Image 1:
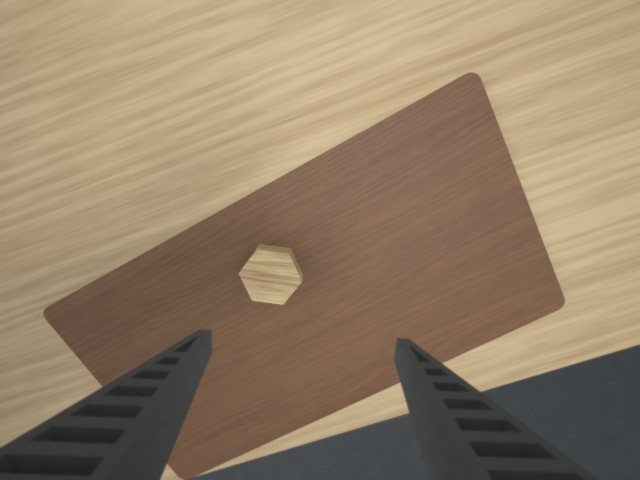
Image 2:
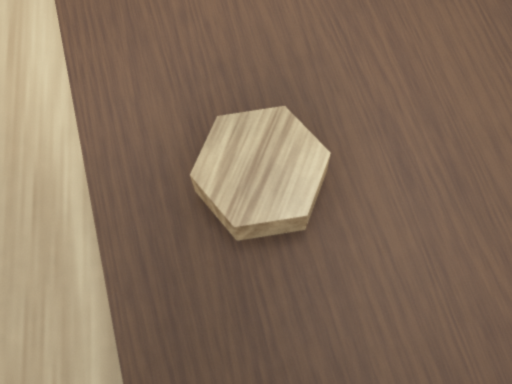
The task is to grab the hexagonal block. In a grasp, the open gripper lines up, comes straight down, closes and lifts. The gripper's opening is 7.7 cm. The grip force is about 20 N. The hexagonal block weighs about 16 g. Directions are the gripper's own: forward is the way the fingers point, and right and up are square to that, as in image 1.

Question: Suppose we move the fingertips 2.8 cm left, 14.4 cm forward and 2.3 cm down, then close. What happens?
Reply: It's held firmly, and lifts cleanly.
